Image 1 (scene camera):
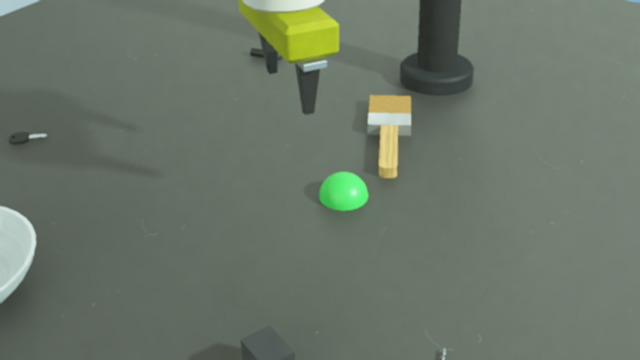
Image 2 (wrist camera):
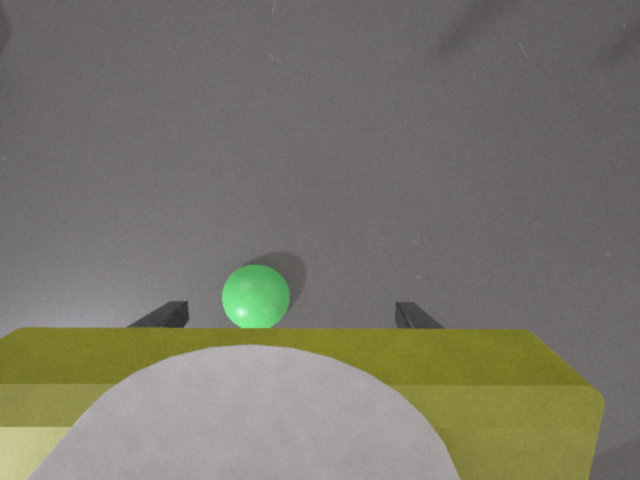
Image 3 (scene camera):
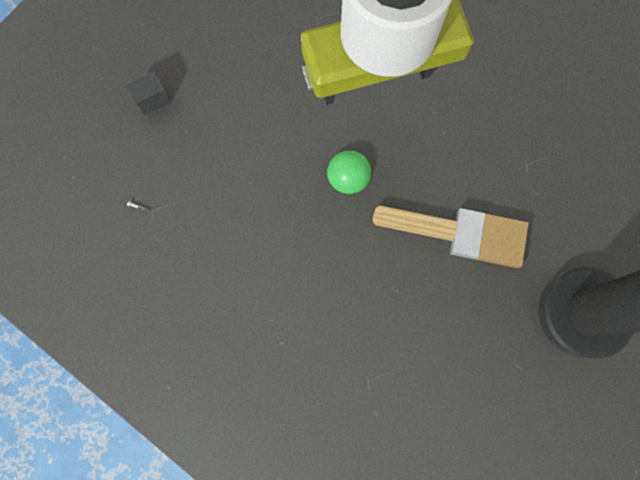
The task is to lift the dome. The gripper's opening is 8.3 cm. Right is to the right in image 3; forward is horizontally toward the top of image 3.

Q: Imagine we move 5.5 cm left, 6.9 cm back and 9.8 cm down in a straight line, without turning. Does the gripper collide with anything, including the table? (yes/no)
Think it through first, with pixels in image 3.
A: Path of the gripper's tip: (376, 87) to (316, 191)
Height above the table: 10.5 cm to 0.7 cm
After 11.4 cm, a finger hits the dome at (361, 165).
Answer: yes
